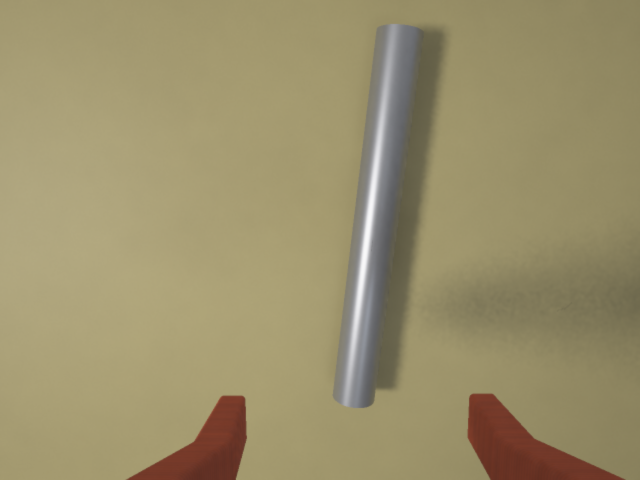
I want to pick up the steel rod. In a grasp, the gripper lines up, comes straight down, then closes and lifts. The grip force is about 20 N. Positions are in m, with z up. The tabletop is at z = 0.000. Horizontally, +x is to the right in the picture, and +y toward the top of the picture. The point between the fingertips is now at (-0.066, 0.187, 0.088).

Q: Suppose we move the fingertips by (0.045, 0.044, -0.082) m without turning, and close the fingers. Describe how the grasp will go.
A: A finger hits the steel rod on the way in.

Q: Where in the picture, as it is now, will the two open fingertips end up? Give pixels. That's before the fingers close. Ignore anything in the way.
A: (375, 224) and (518, 223)

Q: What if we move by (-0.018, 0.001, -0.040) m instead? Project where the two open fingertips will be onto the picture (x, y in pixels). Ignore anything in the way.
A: (213, 357) and (385, 356)

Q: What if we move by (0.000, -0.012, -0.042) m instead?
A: (263, 390) and (432, 388)
